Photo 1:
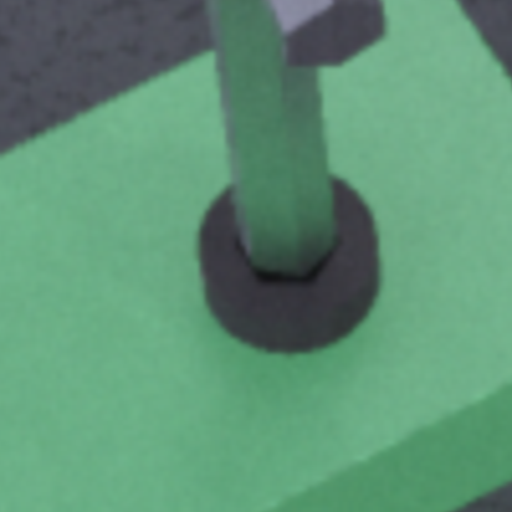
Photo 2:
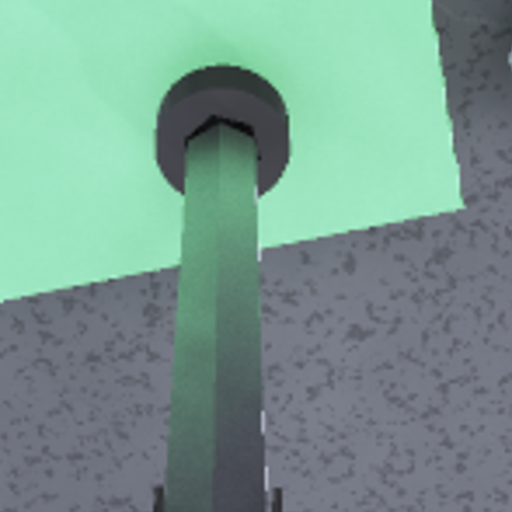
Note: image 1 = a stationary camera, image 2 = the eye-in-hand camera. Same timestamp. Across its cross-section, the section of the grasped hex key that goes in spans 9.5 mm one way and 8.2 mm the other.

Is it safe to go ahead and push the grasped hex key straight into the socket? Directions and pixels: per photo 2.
Not yet. Twist the grasped hex key 11° counterclockwise, as seen from its back end. Then guide it straight in.
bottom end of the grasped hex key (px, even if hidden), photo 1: (287, 237)
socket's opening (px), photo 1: (287, 242)
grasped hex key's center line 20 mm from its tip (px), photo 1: (274, 127)
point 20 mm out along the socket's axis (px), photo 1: (274, 133)
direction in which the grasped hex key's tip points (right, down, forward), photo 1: [0.00, 0.44, 0.90]
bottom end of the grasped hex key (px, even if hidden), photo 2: (222, 154)
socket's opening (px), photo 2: (222, 149)
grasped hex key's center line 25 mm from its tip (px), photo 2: (220, 272)
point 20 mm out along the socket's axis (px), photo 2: (220, 240)
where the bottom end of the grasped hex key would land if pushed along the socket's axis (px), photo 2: (222, 149)
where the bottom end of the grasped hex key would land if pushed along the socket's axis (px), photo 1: (287, 243)
